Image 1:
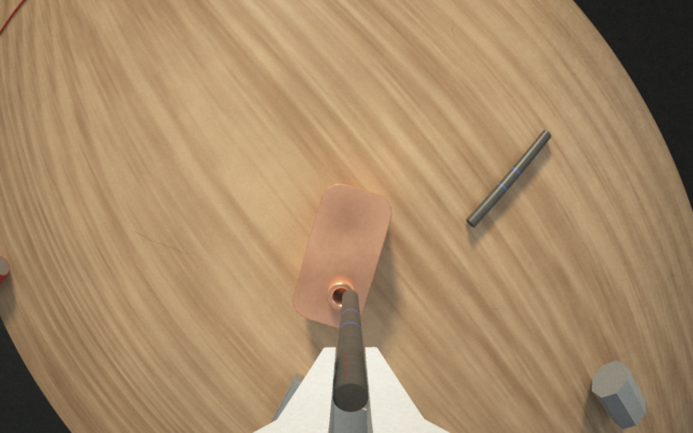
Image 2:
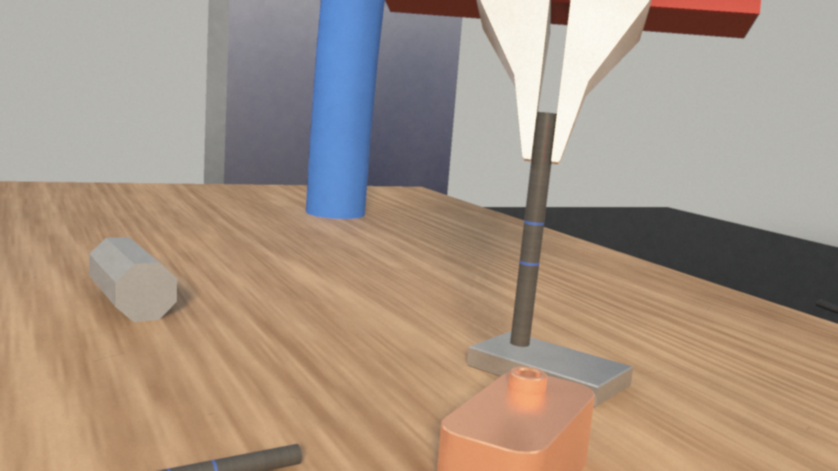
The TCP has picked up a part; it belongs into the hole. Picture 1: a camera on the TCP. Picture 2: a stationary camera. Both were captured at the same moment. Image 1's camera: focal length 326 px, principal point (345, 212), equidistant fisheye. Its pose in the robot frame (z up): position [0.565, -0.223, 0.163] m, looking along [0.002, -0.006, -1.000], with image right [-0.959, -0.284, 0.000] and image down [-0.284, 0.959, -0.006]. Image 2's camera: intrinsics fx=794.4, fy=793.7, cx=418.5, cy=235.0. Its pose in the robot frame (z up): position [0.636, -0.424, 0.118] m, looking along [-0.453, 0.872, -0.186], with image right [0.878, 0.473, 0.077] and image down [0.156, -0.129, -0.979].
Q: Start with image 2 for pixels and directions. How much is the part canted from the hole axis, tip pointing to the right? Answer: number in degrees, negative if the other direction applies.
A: -1
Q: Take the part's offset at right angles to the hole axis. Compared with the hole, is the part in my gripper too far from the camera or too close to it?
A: It's too close to the camera.
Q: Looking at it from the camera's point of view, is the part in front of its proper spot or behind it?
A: front
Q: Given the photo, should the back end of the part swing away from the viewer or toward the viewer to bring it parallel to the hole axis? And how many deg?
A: 0°
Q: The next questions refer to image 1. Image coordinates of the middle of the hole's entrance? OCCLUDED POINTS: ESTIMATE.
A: (341, 296)
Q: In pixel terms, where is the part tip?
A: (350, 297)
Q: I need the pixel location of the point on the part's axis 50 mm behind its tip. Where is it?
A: (350, 348)
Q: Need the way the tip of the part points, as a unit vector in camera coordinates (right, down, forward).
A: [0.01, 0.01, 1.00]
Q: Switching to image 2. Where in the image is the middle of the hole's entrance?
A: (528, 372)
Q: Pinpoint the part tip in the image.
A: (519, 343)
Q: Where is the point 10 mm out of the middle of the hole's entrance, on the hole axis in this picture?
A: (531, 343)
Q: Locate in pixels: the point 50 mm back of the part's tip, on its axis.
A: (538, 188)
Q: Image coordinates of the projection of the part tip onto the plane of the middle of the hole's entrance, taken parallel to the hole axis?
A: (516, 373)
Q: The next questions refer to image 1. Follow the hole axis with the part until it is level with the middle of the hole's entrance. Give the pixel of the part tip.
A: (349, 291)
